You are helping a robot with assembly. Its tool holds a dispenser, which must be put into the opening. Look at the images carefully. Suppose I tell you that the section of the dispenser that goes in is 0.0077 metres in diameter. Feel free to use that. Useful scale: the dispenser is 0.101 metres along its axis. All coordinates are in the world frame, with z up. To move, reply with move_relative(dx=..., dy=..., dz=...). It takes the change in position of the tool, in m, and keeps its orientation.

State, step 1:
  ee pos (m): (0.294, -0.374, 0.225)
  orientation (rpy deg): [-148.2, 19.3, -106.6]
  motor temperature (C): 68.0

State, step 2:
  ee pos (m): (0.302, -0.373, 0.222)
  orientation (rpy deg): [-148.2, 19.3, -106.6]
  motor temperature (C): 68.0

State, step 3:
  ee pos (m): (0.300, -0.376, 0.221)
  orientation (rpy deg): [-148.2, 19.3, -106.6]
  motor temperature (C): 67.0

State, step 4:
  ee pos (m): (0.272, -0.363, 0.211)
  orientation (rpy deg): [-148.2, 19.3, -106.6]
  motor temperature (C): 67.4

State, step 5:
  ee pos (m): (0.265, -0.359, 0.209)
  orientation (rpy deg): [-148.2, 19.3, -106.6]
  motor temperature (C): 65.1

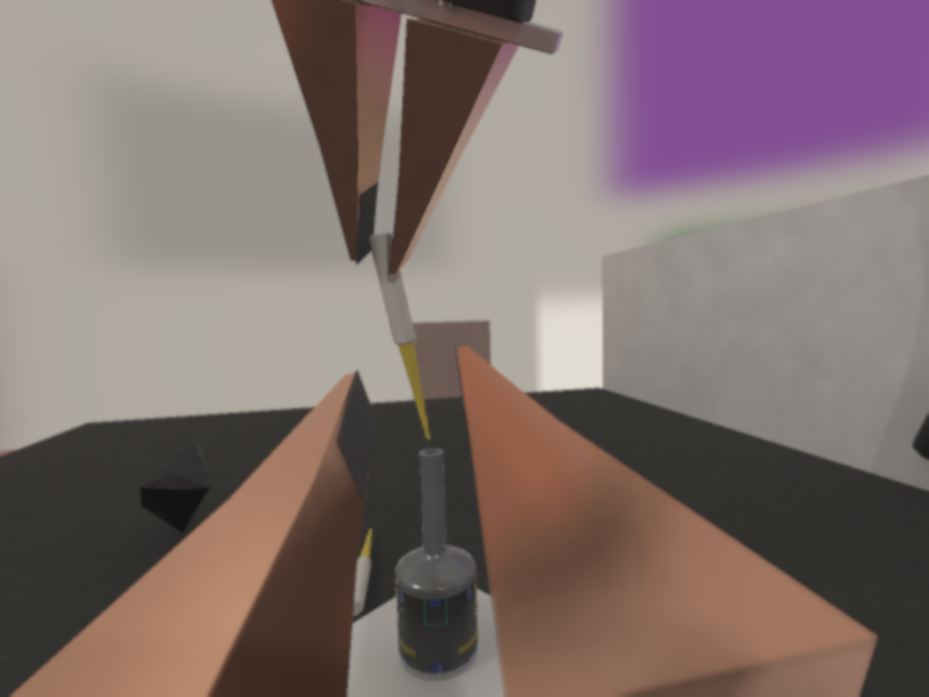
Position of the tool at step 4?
(0.272, -0.363, 0.211)
